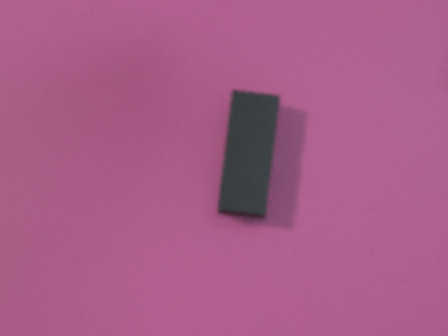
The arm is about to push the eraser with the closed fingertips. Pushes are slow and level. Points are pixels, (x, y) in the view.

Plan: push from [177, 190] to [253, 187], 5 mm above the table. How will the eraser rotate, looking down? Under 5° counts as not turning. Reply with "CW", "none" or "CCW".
CCW
